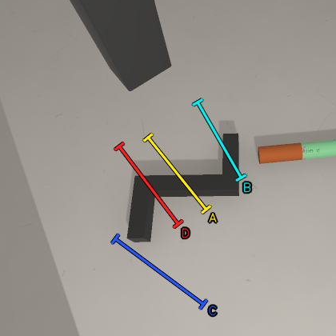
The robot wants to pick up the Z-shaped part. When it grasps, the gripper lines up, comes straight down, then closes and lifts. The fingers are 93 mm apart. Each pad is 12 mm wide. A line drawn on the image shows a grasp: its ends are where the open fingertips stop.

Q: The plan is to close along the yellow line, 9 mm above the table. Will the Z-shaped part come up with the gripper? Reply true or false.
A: true
